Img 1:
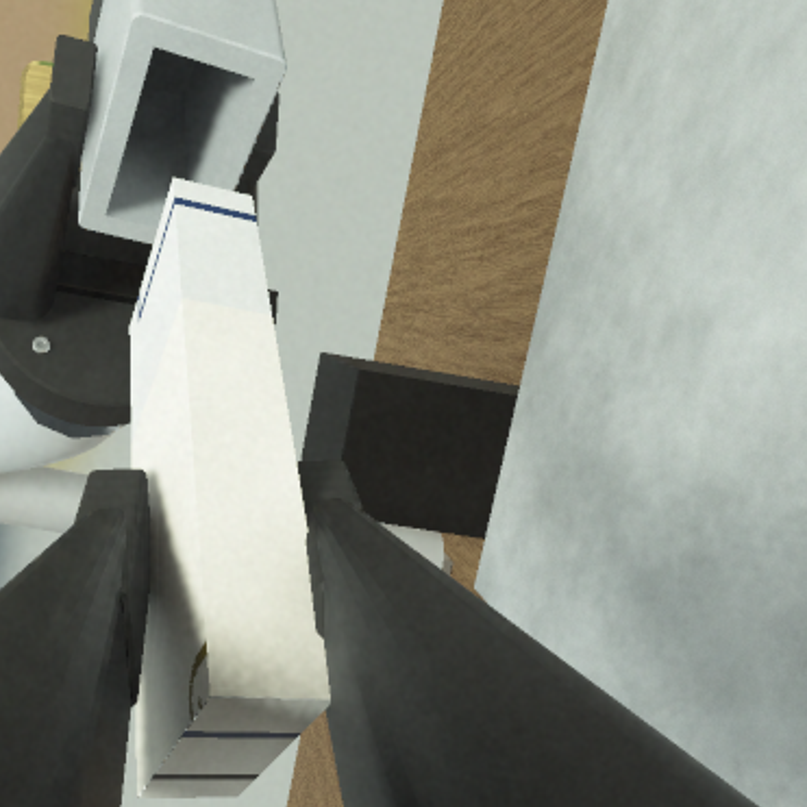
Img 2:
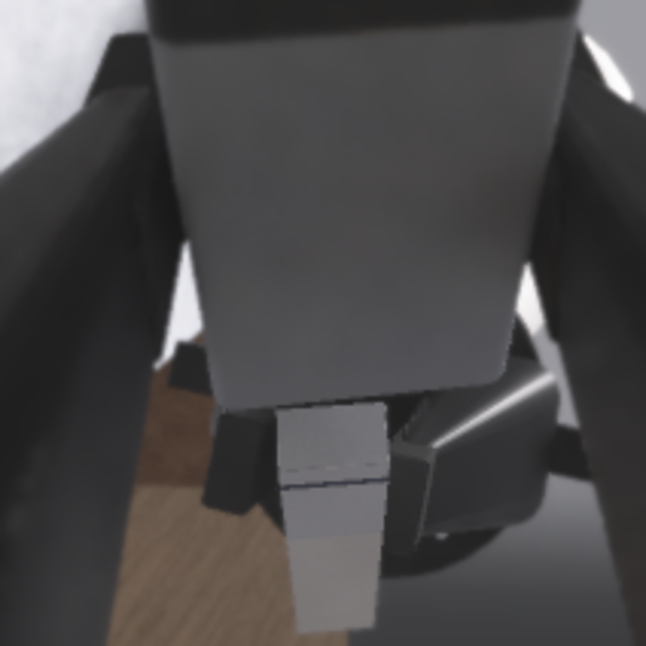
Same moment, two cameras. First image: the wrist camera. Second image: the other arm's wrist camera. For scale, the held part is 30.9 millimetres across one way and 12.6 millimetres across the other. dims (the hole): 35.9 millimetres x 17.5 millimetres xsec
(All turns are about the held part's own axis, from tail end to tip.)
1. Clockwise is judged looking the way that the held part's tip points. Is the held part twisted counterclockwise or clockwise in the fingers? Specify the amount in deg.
clockwise, 18 degrees
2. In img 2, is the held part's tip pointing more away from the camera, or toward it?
toward
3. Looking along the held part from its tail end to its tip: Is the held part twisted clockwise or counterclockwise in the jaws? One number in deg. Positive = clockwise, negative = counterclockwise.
18
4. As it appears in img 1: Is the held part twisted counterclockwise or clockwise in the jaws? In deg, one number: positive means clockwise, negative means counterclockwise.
18
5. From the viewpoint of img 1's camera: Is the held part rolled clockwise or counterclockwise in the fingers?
clockwise
